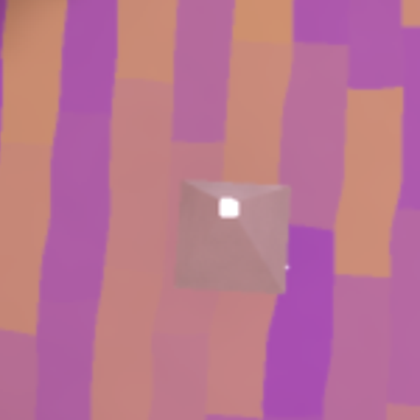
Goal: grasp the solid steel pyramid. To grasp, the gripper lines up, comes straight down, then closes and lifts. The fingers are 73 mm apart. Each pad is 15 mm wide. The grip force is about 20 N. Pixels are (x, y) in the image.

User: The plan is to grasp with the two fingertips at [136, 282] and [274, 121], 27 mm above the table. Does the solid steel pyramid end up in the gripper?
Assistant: No.
